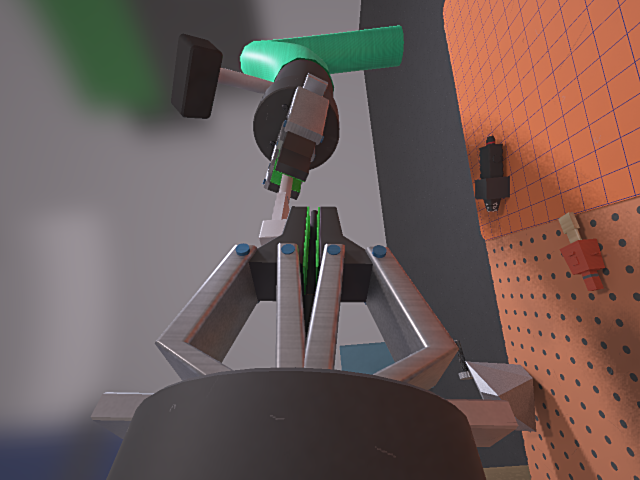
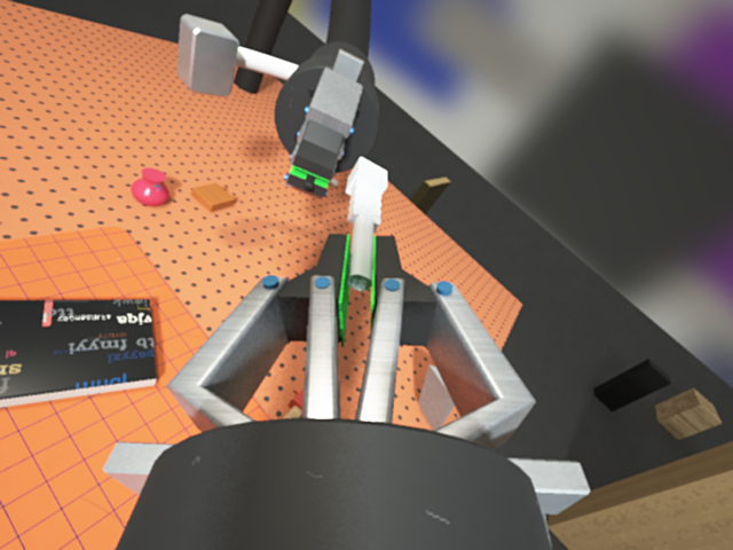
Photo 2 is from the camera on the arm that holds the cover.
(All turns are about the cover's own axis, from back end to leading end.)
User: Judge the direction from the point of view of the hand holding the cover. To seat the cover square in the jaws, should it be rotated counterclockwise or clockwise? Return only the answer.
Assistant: counterclockwise
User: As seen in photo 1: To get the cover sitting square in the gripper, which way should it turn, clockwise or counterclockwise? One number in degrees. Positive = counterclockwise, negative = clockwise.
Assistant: -28.7
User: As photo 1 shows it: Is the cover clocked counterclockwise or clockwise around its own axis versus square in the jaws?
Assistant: counterclockwise
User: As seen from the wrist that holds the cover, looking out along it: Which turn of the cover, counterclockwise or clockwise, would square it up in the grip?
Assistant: counterclockwise
